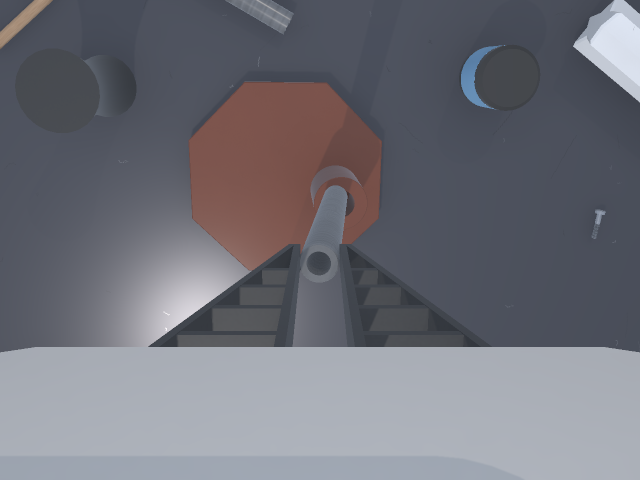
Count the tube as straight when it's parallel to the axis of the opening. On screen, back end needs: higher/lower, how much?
Lower, 3°

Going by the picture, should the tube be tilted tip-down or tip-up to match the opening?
tip-up

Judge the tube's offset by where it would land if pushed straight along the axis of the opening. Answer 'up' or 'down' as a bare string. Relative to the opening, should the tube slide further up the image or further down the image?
down

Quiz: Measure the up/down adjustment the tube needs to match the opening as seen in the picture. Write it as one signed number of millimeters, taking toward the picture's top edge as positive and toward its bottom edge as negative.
-4.2 mm

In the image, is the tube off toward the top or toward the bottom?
Top

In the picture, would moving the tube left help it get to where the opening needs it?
No

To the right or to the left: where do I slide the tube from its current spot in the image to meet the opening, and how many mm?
To the right, 2.9 mm

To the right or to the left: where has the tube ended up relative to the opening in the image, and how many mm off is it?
To the left, 2.9 mm

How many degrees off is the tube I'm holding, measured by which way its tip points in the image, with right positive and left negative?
7°

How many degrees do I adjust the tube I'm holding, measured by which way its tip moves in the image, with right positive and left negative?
-7°

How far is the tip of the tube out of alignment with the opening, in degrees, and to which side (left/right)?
7 degrees, right
